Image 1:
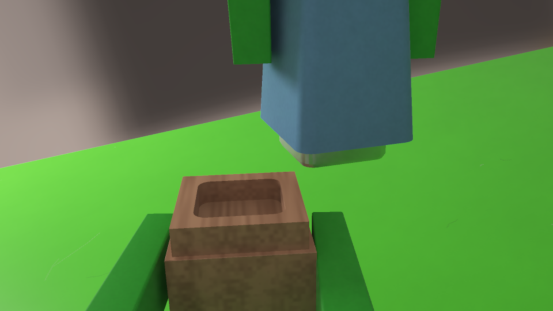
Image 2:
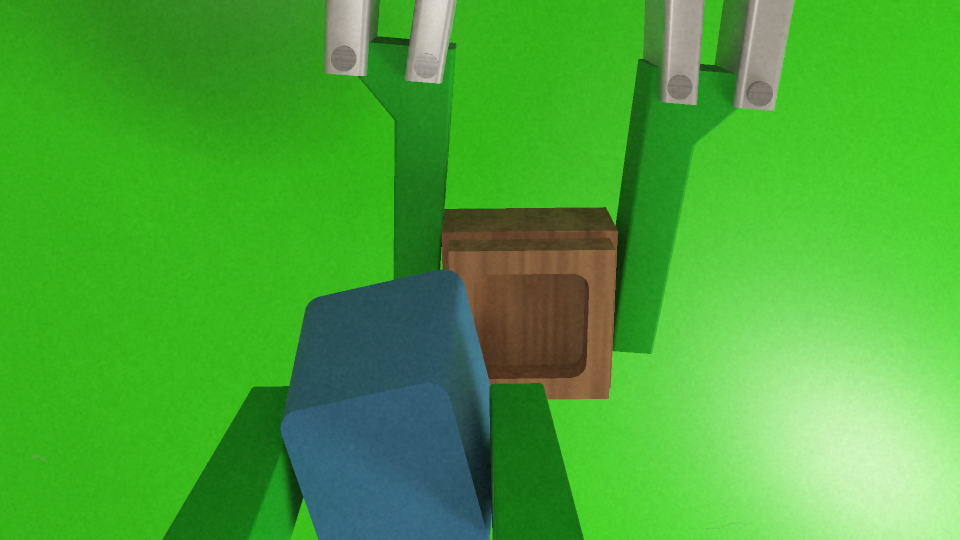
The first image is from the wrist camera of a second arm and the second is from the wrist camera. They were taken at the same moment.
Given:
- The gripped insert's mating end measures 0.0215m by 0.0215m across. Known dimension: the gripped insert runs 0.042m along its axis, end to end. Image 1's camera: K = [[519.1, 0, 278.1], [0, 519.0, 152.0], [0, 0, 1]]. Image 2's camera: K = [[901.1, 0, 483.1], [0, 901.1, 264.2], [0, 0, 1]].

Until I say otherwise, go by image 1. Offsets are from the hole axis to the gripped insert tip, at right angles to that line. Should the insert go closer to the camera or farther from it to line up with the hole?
Closer
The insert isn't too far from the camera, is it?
Yes, it is.
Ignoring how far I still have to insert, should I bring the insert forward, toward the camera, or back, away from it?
I should bring it forward.
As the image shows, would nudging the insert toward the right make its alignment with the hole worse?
Yes
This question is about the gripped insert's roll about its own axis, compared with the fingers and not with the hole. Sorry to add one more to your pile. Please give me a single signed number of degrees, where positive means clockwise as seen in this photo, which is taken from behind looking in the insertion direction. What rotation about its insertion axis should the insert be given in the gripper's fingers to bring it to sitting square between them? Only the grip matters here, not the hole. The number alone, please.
12.7
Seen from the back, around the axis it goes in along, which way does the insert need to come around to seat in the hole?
Clockwise
